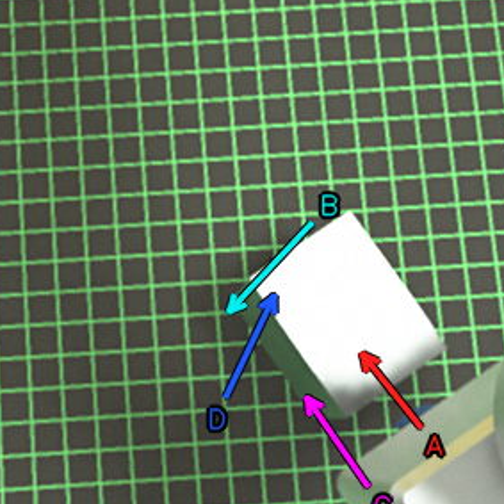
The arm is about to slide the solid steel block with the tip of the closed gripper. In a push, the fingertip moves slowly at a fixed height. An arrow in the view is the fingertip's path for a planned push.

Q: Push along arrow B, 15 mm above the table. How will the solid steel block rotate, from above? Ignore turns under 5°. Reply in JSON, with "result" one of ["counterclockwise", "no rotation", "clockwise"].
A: {"result": "counterclockwise"}
